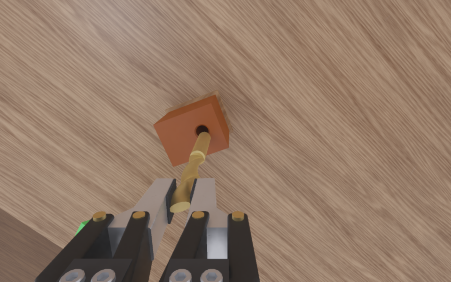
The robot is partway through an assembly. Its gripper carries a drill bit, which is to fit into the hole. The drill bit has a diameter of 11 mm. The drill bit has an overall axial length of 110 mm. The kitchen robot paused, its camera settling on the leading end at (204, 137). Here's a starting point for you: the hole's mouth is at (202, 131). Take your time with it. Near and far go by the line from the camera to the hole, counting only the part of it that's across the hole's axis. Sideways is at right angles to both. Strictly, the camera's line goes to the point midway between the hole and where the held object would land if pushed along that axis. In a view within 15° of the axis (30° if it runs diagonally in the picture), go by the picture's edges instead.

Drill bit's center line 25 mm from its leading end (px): (201, 146)
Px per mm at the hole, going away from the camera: 1.1
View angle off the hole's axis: 17.5 deg
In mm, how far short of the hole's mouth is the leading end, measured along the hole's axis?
Can't tell exactly at this size: about 0 to 18 mm. A closer look would settle it.
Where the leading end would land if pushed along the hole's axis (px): (204, 136)
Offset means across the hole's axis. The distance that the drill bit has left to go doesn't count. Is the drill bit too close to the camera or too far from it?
Too far
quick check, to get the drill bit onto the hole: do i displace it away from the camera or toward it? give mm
toward the camera, 3 mm
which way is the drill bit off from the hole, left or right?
right
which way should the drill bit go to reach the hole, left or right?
left
